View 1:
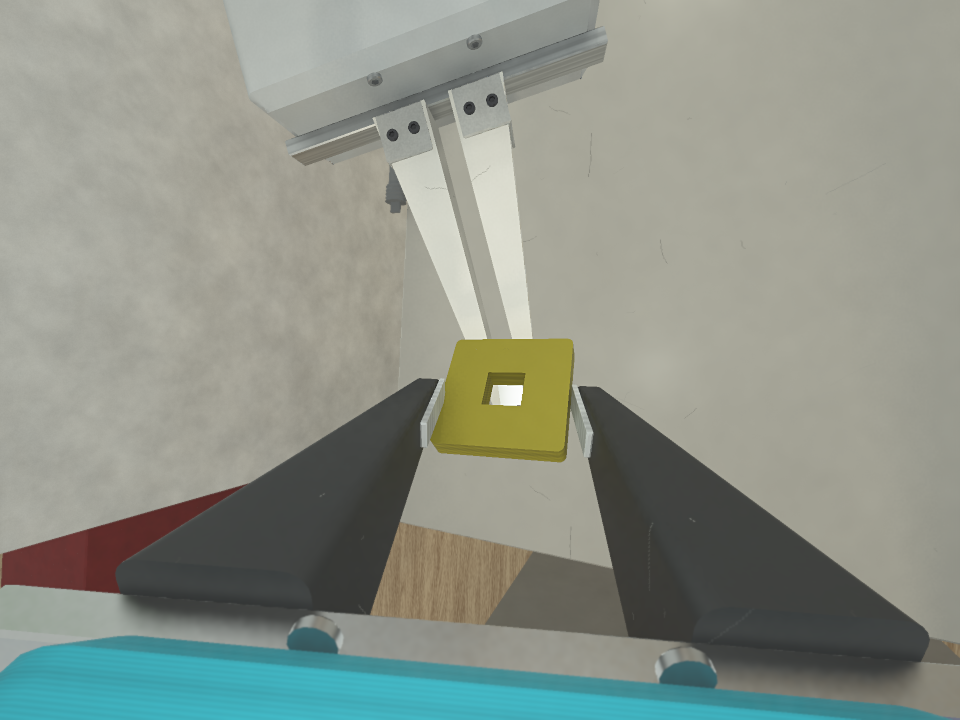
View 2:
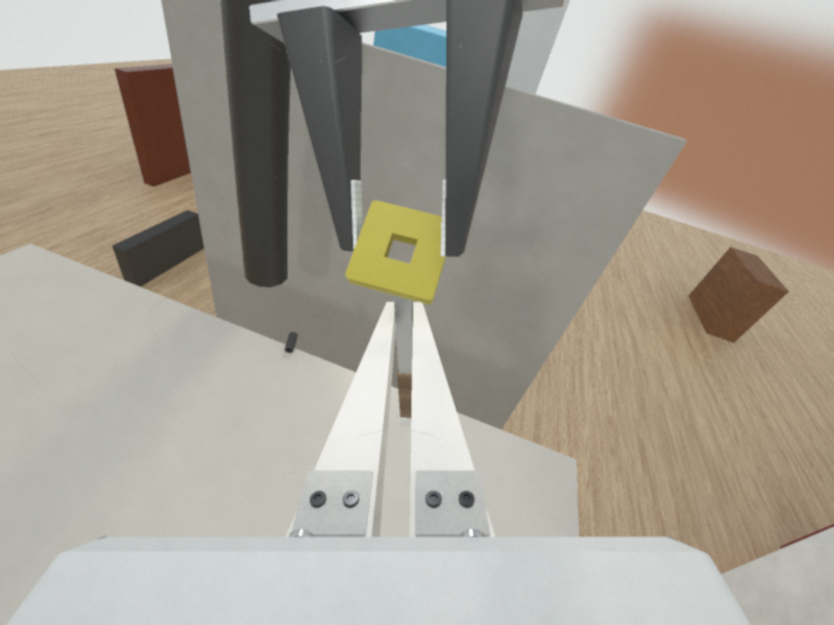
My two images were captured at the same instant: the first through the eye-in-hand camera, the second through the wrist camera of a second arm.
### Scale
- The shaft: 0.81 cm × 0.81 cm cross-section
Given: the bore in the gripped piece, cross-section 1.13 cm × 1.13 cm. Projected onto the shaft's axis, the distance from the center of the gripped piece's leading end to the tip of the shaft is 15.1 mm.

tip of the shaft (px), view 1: [511, 393]
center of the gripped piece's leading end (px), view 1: [508, 400]
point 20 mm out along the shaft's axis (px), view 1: [504, 393]
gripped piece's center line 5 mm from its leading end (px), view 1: [504, 391]
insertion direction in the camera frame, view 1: [0.16, 0.08, 0.98]
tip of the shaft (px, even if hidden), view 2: [403, 286]
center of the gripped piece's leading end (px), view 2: [402, 254]
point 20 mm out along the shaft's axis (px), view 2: [401, 247]
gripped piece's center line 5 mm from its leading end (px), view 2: [401, 249]
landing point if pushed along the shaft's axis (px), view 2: [403, 283]
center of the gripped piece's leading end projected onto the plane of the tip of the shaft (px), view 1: [512, 400]
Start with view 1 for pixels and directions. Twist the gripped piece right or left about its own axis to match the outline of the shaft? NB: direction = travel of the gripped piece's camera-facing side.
right
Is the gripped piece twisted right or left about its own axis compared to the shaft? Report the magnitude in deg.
12.0 degrees left
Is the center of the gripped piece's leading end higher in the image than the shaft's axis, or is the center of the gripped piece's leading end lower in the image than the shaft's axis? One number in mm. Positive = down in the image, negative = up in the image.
+2.2
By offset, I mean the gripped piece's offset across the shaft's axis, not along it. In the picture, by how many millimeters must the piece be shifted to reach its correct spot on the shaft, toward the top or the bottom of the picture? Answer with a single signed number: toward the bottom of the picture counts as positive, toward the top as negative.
-2.2 mm
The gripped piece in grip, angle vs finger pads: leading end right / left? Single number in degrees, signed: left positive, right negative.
-12.3
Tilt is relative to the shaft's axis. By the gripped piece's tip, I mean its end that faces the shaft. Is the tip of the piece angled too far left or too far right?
Too far right
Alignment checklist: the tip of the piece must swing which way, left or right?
left
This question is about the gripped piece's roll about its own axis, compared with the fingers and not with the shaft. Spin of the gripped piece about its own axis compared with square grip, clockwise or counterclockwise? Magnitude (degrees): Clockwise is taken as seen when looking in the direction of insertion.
6.7 degrees clockwise
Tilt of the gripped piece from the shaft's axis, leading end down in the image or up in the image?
down
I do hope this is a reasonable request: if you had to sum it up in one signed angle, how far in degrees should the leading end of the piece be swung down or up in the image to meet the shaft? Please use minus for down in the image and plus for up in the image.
+33.1°
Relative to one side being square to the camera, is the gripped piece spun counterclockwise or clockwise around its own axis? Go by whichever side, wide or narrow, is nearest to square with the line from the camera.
clockwise
